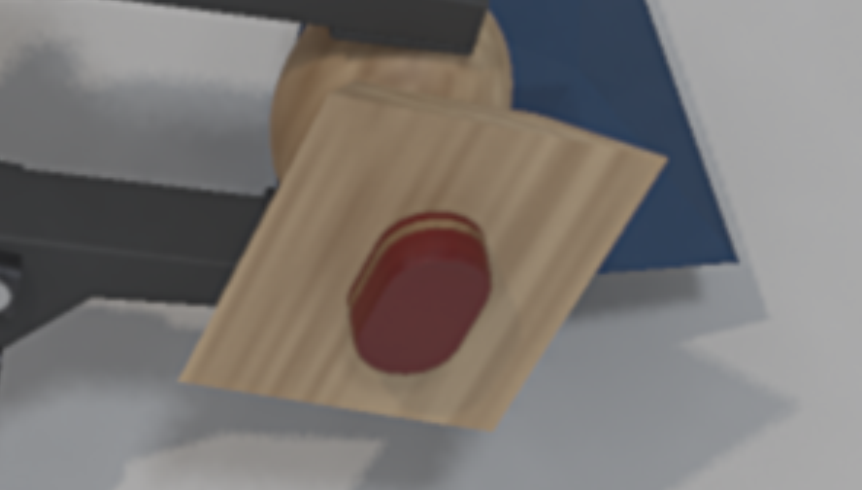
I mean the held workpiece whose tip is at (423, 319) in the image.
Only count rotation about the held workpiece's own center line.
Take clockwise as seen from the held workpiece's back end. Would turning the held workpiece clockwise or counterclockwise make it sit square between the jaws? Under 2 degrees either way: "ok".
Clockwise
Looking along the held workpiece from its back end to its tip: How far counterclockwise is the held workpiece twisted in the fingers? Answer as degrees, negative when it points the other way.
9.0
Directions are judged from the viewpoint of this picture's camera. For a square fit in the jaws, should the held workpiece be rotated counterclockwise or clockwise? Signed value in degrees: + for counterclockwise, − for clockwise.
9.0
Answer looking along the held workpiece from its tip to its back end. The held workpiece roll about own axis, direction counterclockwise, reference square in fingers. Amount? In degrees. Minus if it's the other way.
-9.0
